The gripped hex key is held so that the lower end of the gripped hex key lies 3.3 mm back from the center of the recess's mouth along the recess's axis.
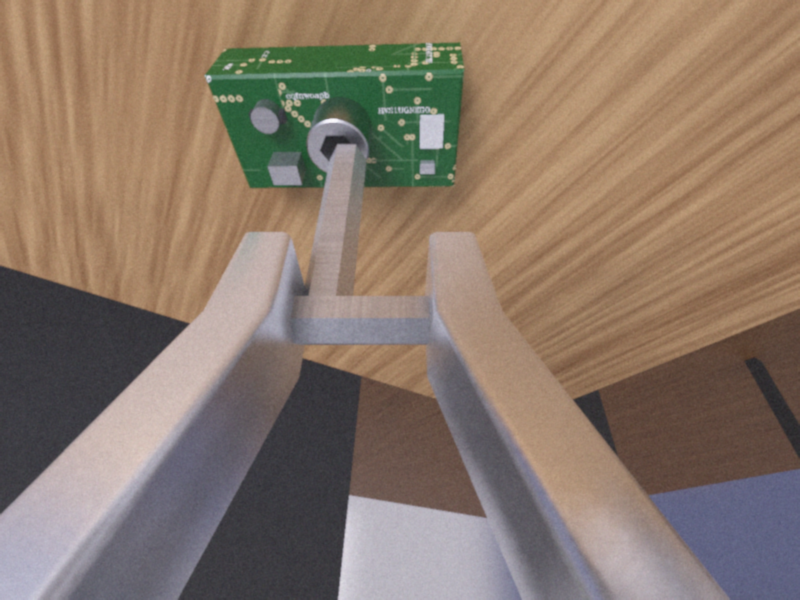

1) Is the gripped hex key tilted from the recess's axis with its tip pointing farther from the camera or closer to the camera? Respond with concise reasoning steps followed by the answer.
If it were straight, the gripped hex key would be seen about 34° from end-on
It's seen about 32° from end-on
Its back end leans 34 - 32 = 2° closer to the camera, so its tip points farther from the camera
Final answer: Farther
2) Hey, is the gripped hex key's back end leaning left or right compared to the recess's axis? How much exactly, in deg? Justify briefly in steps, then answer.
Tip at (348, 158)
50 mm back along its center line: (325, 310)
If it were straight, that would be at (317, 314)
The difference has a component of 7.5 px right
At about 5.61 px/mm, that's 7.5 / 5.61 = 1.3 mm
Its back end leans asin(1.3 / 50) = 1° that way, so its tip points left
Final answer: 1° right
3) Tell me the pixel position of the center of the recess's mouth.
(337, 150)
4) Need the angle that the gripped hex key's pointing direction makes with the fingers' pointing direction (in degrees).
0
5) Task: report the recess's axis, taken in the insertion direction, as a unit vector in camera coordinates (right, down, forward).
[0.03, -0.79, 0.61]
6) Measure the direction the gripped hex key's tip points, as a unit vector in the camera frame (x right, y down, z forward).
[0.00, -0.78, 0.63]
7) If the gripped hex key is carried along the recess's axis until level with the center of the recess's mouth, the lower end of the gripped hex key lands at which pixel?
(349, 151)
